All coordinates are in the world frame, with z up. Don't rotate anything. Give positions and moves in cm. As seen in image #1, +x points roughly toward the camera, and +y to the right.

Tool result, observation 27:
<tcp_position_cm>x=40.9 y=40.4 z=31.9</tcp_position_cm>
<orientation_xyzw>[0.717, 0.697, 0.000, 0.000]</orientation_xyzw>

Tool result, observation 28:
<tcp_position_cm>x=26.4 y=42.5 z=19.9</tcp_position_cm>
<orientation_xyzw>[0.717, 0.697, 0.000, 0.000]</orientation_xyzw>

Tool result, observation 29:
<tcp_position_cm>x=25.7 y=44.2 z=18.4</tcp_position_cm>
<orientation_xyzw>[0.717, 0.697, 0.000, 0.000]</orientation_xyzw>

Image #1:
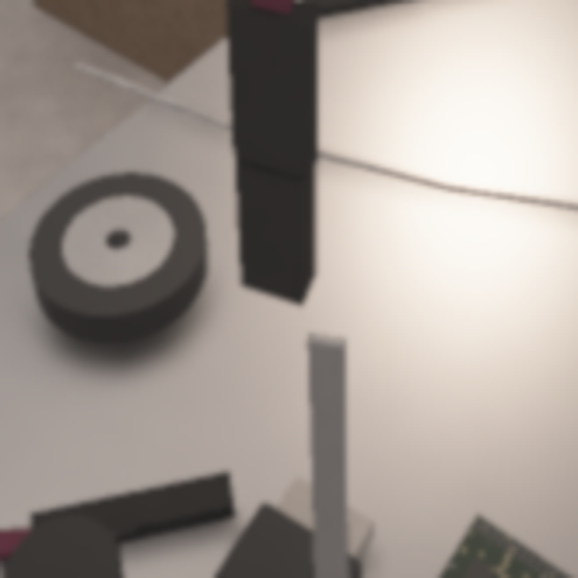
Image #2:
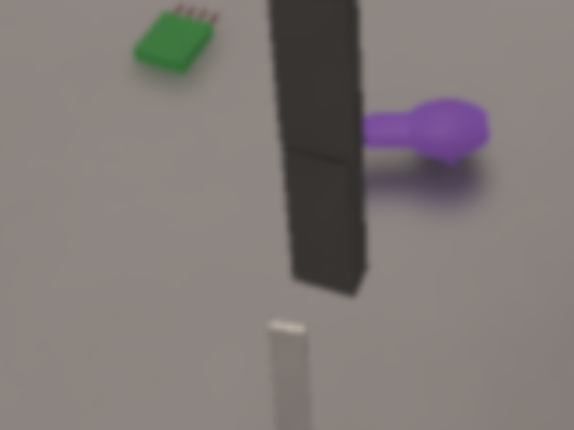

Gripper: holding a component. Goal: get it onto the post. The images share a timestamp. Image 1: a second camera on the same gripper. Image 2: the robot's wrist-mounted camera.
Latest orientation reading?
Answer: [0.717, 0.697, 0.000, 0.000]
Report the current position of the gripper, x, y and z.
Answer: x=25.7 y=44.2 z=18.4
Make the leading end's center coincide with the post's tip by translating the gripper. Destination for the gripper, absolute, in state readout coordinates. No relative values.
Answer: x=25.8 y=44.8 z=17.3
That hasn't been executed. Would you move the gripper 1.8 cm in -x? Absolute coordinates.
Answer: x=23.9 y=44.2 z=18.4
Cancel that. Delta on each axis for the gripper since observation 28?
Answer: x=-0.7 y=1.7 z=-1.5
